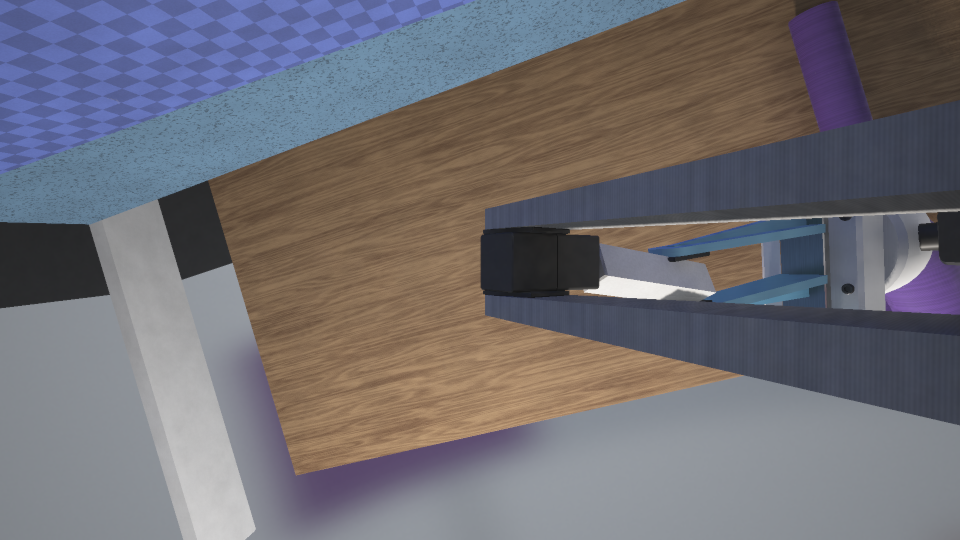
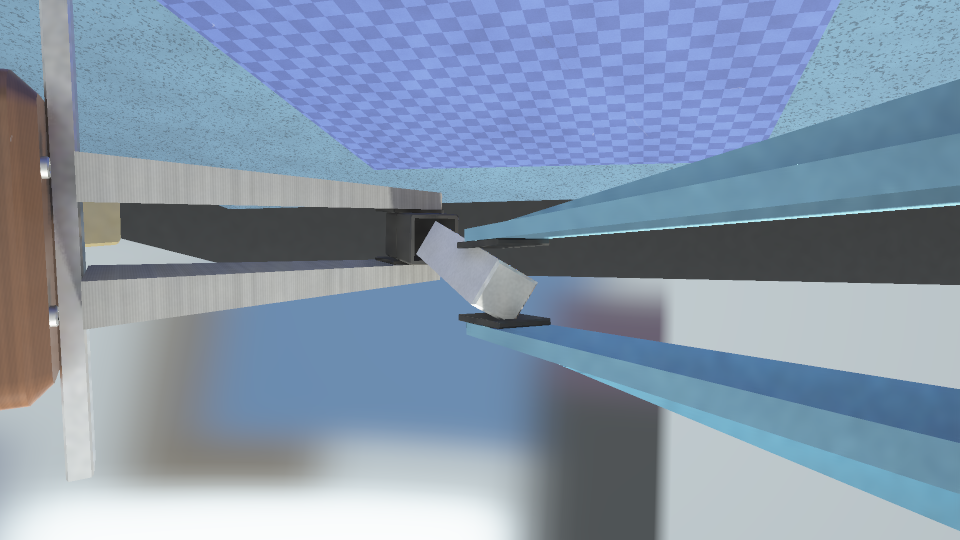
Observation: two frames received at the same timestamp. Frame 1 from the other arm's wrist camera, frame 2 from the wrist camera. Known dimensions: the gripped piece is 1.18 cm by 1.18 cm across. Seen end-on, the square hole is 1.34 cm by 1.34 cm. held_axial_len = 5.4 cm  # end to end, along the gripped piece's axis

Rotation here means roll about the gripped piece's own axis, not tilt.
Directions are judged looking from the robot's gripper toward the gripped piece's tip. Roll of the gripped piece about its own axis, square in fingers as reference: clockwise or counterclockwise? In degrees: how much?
Clockwise, 29 degrees

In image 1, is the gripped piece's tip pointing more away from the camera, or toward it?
Toward

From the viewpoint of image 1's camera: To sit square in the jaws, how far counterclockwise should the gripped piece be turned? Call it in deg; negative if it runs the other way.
-29
